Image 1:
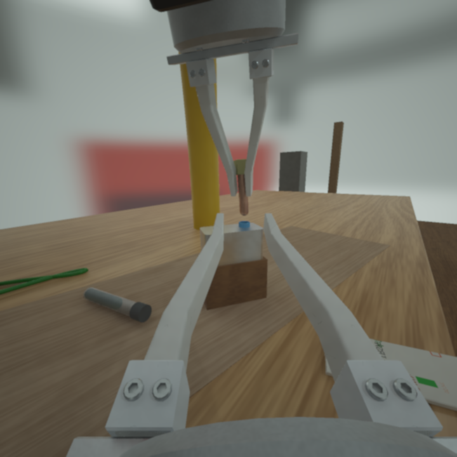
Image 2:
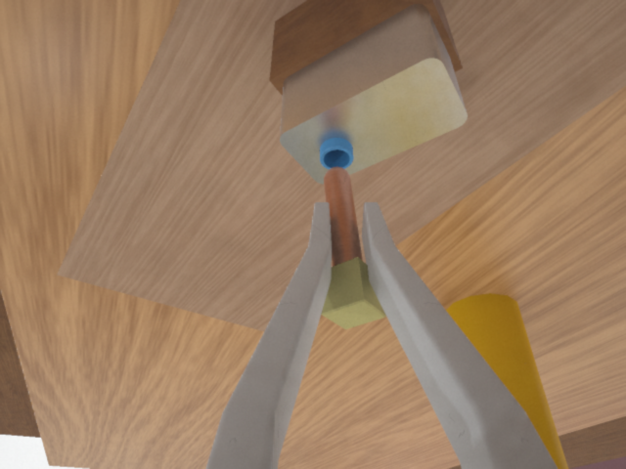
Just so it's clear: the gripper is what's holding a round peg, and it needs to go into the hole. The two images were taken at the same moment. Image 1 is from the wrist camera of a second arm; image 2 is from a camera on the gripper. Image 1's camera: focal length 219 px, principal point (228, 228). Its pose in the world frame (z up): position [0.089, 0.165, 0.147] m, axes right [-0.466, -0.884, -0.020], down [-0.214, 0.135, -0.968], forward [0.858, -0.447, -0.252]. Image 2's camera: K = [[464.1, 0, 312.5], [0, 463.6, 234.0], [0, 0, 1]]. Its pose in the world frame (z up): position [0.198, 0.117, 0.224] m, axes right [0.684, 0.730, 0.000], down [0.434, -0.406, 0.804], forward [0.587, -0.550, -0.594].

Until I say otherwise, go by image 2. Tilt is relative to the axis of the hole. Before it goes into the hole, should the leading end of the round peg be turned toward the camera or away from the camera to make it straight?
away
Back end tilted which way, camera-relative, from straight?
Away from the camera.
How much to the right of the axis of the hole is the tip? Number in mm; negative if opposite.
-0.5
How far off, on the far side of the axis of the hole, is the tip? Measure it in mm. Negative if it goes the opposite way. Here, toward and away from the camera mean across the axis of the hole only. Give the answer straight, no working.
-1.8
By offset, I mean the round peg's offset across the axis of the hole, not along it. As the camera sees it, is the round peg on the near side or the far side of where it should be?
the near side
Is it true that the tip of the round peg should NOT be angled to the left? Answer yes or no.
yes
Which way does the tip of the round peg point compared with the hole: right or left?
Left
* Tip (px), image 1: (244, 215)
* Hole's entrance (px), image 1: (244, 222)
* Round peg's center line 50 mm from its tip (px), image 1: (241, 170)
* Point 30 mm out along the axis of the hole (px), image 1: (244, 196)
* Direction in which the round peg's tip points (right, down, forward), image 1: [0.08, 0.98, 0.21]
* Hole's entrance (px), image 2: (336, 159)
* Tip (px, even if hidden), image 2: (335, 170)
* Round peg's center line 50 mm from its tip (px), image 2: (350, 284)
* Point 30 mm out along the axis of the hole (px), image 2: (339, 218)
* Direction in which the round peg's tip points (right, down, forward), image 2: [-0.06, -0.82, 0.57]
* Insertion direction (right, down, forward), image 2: [0.00, -0.80, 0.59]
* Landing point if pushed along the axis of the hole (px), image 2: (335, 156)
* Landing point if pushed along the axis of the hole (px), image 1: (244, 222)
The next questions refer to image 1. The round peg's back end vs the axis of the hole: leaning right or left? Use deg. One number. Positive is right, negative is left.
-3
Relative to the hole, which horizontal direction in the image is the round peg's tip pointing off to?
Right
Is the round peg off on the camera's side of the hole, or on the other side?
the camera's side
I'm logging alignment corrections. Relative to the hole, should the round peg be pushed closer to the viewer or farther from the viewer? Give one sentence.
It should be pushed farther from the viewer.
